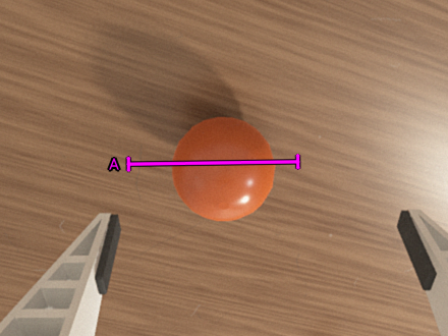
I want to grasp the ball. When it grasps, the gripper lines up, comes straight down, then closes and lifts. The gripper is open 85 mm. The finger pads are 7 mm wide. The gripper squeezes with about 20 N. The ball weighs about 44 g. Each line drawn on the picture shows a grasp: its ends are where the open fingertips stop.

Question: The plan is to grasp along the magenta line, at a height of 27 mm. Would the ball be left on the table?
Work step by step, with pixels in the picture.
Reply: Open fingertips: (128, 164) and (297, 161)
Way in: clear.
The fingers overlap it by 25 mm from their tips.
Width at the pads: 51 mm
Once gripped, the pads press on it about 10° from head-on.
Weight: about 44 g
Center of mass: (223, 168), 5 mm horizontally from the middle of where it's gripped
The pads can hold that.
Answer: No
